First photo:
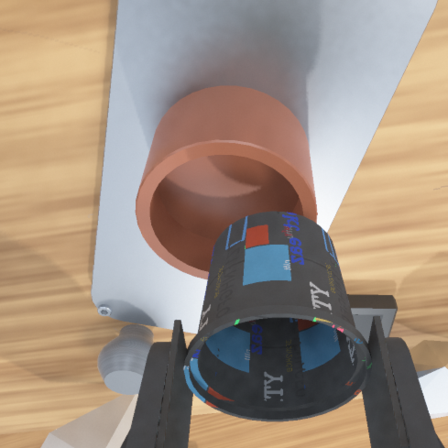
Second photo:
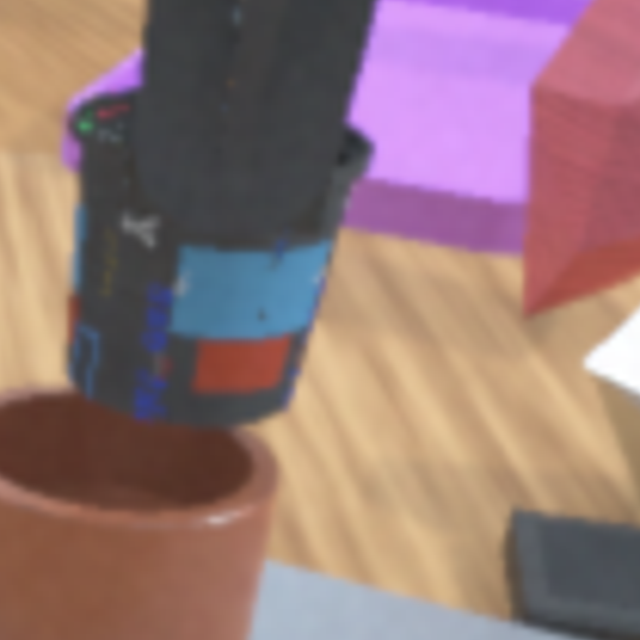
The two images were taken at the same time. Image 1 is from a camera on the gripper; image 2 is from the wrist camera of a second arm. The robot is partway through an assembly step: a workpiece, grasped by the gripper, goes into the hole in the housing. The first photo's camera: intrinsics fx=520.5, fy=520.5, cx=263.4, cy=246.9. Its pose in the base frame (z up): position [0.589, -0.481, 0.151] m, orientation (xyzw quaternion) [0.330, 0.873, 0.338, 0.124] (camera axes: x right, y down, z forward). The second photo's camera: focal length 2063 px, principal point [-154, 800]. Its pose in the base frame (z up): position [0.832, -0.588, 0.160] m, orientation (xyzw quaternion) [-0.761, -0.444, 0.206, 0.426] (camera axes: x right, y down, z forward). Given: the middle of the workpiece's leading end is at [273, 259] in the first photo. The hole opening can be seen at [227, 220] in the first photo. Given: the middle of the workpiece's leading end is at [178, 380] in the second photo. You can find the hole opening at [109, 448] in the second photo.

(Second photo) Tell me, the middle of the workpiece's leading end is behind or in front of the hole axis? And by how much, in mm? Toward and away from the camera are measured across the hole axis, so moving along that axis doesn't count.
11.2 mm behind
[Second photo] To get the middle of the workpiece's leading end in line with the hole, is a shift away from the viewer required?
no
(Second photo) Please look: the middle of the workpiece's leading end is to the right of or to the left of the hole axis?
right
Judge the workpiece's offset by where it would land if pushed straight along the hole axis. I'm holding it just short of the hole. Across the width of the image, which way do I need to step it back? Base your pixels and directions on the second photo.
To the left.
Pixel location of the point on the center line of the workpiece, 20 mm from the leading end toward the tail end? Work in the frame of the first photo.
[276, 324]
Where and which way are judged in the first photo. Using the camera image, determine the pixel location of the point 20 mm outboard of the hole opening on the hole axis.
[222, 280]
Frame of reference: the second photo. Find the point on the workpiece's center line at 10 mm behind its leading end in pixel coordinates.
[191, 305]
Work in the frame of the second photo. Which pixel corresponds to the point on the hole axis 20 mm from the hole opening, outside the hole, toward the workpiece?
[131, 295]
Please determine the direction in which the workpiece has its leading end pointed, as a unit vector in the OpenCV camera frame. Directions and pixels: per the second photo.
[-0.07, 0.83, 0.55]
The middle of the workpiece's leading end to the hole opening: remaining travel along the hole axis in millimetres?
5.8 mm
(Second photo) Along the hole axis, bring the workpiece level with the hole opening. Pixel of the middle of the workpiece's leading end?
[171, 422]
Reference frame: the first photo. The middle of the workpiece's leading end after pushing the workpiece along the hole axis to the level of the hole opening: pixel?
[273, 243]
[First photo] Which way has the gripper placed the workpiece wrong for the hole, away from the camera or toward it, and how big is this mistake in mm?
Away from the camera, 7.0 mm.
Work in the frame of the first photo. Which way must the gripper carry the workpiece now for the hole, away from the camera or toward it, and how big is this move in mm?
Toward the camera, 7.0 mm.
